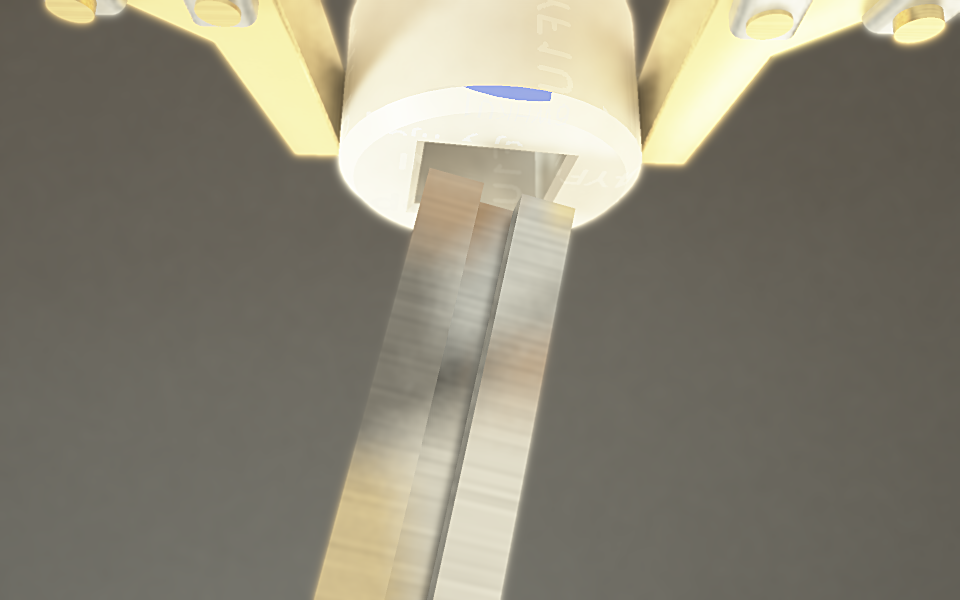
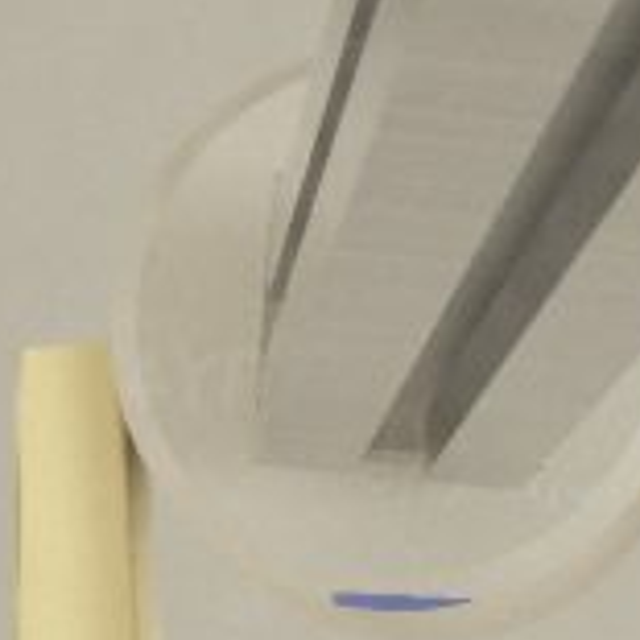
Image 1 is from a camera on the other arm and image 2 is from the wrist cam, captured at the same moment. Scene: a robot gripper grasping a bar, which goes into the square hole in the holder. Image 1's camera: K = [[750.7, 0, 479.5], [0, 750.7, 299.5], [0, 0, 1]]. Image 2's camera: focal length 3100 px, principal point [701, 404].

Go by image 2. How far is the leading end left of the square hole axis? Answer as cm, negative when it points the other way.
0.01
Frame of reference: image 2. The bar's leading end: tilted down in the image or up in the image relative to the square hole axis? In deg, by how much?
down, 0.4 deg
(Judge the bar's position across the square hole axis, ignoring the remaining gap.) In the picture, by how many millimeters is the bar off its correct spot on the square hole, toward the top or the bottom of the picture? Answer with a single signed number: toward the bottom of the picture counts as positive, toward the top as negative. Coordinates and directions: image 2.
+3.7 mm
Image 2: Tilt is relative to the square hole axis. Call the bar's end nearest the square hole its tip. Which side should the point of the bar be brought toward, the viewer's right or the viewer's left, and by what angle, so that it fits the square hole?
The viewer's right, 11.5°
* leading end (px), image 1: [489, 218]
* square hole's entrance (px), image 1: [485, 186]
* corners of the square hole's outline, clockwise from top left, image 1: [424, 145], [568, 159], [536, 219], [413, 209]
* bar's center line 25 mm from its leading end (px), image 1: [450, 384]
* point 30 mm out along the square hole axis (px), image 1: [483, 380]
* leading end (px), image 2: [397, 347]
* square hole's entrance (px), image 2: [408, 319]
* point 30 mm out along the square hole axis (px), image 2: [368, 225]
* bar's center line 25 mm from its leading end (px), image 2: [437, 270]
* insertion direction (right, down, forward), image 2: [0.00, 0.19, 0.98]
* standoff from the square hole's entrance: 0.71 cm
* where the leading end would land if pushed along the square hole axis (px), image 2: [406, 366]
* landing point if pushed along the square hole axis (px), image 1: [489, 174]
